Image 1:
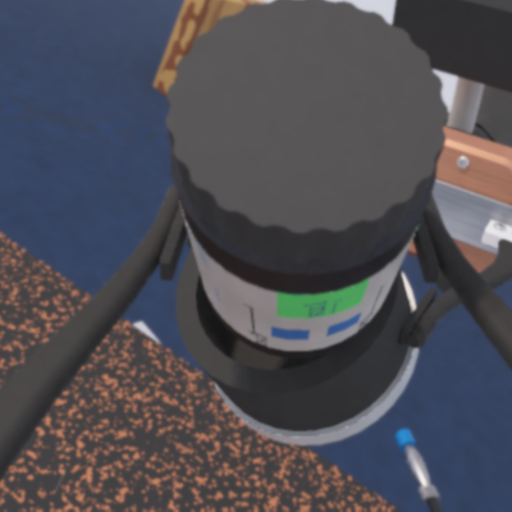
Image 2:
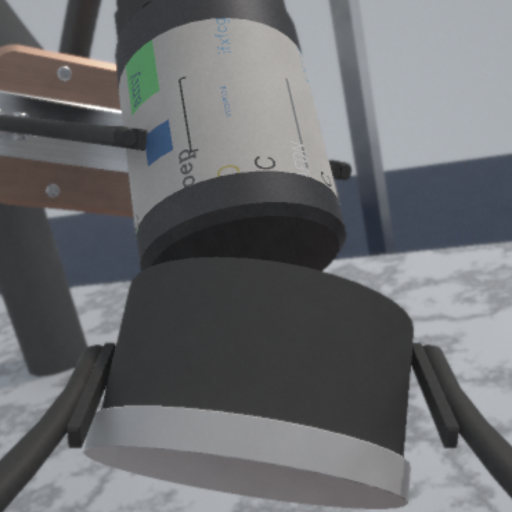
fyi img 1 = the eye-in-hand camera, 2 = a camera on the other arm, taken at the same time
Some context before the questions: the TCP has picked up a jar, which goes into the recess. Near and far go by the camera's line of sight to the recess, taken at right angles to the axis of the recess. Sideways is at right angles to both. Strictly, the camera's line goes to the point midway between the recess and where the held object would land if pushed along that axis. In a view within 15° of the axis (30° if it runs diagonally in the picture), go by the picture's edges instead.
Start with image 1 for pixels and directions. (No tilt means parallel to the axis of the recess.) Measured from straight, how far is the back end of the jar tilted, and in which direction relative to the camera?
16°, toward the camera
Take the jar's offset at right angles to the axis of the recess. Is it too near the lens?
Yes
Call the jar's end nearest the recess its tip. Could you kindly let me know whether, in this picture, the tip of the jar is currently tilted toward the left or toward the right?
The tip is tilted toward the left.
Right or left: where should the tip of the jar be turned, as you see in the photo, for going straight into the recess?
right
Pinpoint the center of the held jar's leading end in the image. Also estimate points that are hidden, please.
(296, 264)
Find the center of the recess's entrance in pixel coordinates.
(284, 277)
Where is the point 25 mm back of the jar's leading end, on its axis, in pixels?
(299, 224)
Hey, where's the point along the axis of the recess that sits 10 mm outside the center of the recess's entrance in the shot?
(274, 258)
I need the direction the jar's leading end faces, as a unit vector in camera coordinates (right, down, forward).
[-0.04, 0.52, 0.85]
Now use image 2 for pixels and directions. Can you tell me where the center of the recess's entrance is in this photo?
(269, 316)
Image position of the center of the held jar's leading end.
(246, 264)
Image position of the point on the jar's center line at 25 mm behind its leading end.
(228, 169)
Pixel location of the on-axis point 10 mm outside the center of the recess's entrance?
(276, 274)
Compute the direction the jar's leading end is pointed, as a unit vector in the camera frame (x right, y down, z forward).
[0.17, 0.91, -0.38]
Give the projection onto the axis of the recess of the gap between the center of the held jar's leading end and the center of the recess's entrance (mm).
11.5
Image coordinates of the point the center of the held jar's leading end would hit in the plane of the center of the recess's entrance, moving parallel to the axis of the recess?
(237, 312)
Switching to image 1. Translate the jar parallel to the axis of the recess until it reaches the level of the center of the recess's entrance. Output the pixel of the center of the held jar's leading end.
(307, 286)
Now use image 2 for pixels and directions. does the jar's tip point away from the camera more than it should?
no
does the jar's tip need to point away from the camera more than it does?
yes
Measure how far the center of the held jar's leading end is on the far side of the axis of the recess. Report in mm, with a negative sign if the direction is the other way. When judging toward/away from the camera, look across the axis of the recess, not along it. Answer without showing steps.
0.5
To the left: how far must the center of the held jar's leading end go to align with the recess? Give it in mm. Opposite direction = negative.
-7.1
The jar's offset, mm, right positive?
-7.1 mm
